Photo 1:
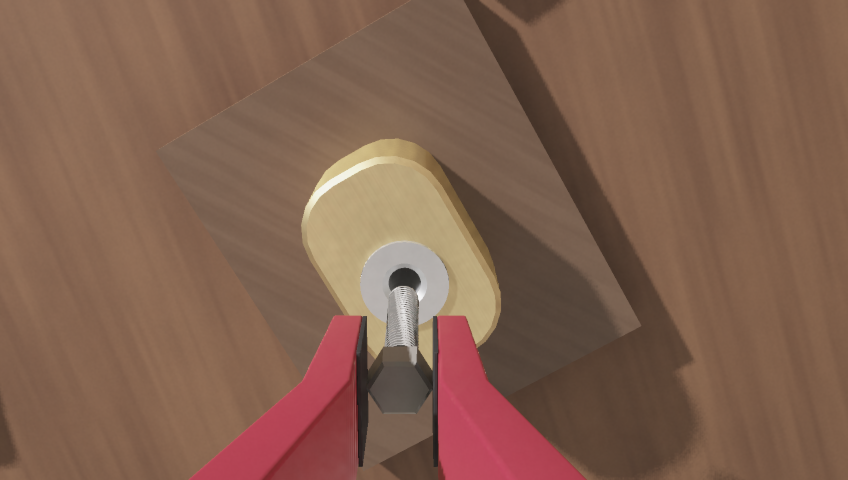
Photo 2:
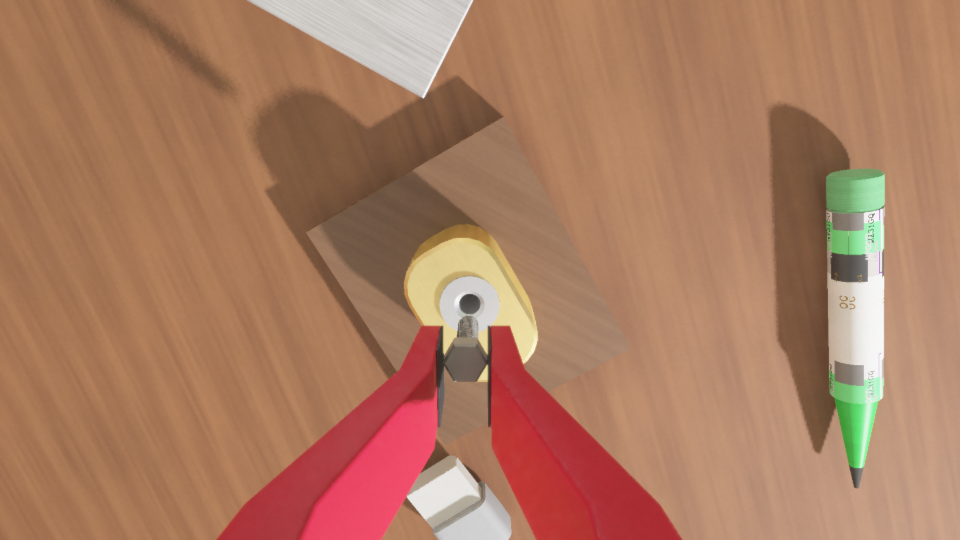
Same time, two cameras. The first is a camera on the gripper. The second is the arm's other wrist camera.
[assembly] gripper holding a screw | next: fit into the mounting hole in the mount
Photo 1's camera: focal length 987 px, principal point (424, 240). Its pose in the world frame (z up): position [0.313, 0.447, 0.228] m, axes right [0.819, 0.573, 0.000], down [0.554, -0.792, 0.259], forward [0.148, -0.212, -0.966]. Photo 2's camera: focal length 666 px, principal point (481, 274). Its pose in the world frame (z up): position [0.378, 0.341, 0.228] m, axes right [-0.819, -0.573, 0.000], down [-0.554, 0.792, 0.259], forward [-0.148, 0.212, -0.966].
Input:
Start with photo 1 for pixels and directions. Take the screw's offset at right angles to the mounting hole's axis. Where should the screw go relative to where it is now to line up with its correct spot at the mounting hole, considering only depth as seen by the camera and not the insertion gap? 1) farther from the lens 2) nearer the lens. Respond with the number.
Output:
1

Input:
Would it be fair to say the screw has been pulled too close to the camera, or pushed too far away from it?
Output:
pulled

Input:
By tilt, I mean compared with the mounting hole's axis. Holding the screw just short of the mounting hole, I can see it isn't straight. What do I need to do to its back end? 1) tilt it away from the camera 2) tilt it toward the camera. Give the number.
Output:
2

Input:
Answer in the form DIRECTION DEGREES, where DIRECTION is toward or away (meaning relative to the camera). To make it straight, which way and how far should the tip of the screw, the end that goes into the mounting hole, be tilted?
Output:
away 5

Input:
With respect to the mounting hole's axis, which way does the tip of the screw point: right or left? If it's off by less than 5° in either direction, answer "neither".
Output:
neither
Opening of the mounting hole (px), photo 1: (404, 285)
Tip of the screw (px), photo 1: (403, 299)
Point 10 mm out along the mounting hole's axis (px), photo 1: (403, 300)
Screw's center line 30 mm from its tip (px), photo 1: (400, 372)
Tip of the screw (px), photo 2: (468, 325)
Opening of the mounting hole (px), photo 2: (469, 305)
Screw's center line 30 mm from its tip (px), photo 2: (465, 356)
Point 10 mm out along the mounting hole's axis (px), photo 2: (468, 315)
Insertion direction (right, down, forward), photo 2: [0.00, -0.26, 0.97]
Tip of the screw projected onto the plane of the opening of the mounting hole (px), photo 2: (469, 310)
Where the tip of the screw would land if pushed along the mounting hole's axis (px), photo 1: (405, 278)

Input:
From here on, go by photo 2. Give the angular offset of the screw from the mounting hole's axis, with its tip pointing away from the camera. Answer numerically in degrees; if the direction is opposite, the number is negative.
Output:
5
